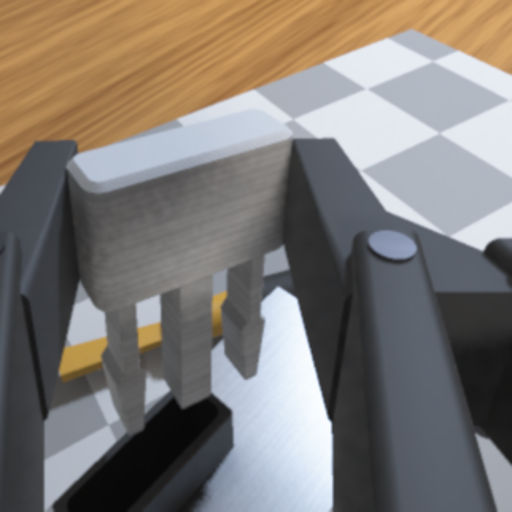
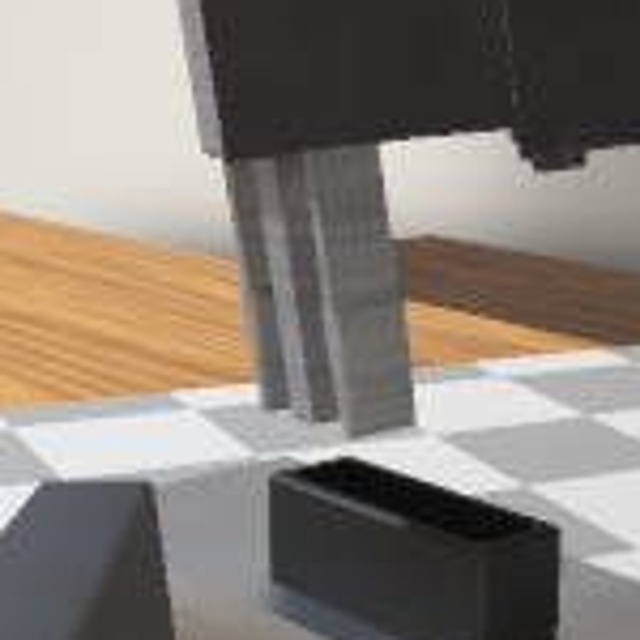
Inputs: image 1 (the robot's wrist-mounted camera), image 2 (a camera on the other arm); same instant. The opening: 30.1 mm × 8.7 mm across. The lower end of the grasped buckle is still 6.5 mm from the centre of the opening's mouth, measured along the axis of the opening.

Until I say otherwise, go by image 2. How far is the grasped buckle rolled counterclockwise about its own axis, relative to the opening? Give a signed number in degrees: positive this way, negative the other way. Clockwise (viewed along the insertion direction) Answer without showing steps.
-16
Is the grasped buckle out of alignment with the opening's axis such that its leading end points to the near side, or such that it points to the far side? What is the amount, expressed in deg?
Near side, 4 degrees
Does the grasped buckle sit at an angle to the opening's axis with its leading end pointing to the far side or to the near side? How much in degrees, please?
Near side, 4 degrees
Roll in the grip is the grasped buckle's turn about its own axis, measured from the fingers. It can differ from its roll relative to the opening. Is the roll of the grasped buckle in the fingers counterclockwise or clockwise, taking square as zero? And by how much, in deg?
Counterclockwise, 29 degrees
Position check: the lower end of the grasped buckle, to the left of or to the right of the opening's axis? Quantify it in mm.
Left, 8 mm
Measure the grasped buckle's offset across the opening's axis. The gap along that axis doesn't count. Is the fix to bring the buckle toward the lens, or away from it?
Toward the lens, 8 mm.
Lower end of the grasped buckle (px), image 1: (186, 388)
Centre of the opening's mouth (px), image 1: (146, 455)
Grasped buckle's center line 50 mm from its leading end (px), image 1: (184, 141)
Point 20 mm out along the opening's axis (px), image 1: (132, 392)
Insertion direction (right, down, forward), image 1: [0.09, 0.81, 0.59]
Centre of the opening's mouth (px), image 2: (409, 498)
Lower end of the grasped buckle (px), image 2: (335, 416)
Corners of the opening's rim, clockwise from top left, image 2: (285, 473), (347, 458), (544, 526), (482, 545)
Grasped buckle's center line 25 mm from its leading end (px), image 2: (300, 182)
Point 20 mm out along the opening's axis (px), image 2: (412, 309)
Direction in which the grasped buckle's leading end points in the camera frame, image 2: [0.12, 0.97, 0.22]
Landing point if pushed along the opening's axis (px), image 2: (335, 475)
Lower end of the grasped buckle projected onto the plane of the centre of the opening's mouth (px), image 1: (188, 407)
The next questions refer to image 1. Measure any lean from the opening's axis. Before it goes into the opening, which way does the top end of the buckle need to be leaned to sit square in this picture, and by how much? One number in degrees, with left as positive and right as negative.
5°
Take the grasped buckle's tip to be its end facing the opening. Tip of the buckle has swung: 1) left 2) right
1
